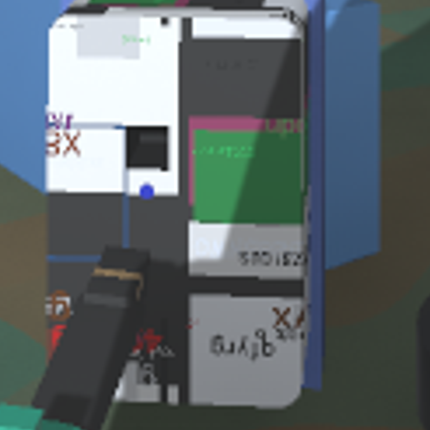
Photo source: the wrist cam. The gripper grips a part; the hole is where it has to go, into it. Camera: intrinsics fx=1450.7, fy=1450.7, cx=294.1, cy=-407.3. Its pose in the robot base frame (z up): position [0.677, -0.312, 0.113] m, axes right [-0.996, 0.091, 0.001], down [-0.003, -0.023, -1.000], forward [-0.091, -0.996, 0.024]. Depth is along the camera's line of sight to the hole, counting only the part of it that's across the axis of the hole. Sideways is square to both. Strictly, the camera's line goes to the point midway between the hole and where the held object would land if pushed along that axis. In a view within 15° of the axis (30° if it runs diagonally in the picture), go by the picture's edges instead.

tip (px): (126, 270)
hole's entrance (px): (147, 147)
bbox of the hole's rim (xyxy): [125, 125, 169, 170]
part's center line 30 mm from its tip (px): (76, 390)
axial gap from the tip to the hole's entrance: 29.5 mm
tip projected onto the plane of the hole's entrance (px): (166, 176)
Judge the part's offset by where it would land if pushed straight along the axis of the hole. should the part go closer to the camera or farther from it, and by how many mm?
closer to the camera, 2.4 mm
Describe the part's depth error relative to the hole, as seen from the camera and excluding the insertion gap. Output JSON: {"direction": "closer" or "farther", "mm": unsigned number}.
{"direction": "farther", "mm": 2.4}
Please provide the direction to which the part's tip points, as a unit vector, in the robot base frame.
[-0.14, -0.99, -0.05]
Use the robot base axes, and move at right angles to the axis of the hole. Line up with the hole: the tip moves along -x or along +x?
+x
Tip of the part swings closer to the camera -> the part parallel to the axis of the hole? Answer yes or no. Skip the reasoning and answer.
yes
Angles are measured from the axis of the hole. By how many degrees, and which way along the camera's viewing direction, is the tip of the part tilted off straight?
3.1° away from the camera
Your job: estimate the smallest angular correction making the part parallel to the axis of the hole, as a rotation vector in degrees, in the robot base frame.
[-3, 0, -1]
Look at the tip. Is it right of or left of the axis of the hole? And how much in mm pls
right, 4.1 mm
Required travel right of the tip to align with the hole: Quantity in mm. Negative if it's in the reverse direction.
-4.1
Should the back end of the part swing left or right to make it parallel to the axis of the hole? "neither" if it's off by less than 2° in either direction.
neither
